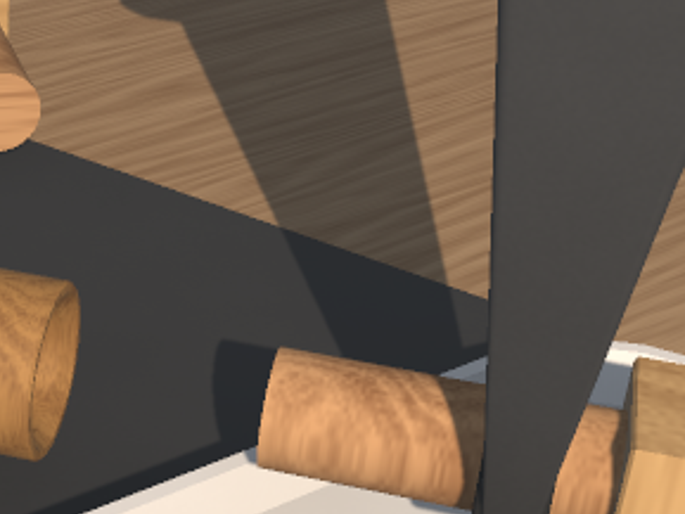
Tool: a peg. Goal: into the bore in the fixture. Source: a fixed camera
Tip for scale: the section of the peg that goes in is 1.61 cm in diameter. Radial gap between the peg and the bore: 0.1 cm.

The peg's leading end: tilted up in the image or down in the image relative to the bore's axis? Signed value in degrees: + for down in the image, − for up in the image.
0.0
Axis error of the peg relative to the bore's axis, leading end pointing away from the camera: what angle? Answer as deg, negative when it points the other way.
-0.4
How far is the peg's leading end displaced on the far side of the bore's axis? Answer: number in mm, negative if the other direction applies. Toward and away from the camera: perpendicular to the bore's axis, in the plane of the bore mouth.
0
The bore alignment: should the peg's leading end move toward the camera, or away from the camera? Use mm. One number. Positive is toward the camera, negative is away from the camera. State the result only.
0
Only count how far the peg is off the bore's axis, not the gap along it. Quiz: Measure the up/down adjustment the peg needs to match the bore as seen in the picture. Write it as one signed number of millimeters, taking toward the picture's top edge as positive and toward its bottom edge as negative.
-1 mm
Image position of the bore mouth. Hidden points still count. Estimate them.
(55, 371)
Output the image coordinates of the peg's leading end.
(269, 407)
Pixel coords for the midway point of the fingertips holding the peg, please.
(514, 477)
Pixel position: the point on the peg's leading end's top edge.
(281, 346)
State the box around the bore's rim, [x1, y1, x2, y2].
[35, 305, 74, 437]
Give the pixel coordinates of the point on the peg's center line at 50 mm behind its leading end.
(672, 485)
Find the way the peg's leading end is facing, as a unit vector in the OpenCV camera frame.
[-0.95, -0.18, 0.26]
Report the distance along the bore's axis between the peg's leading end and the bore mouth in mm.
29 mm
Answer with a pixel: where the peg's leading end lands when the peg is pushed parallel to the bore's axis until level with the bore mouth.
(56, 365)
